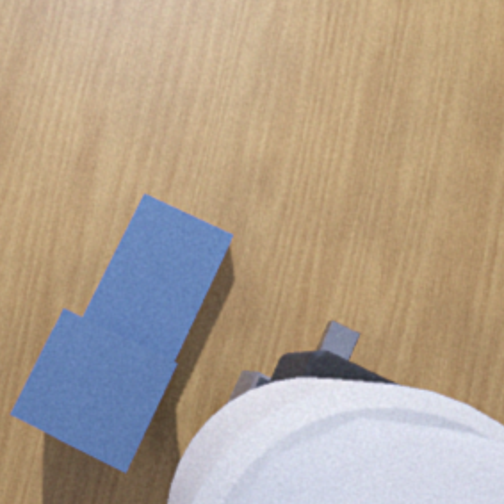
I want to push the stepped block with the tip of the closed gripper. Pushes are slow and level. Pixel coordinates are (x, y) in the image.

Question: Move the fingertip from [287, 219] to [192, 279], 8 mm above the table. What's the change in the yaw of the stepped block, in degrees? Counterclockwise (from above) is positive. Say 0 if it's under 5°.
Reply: 21
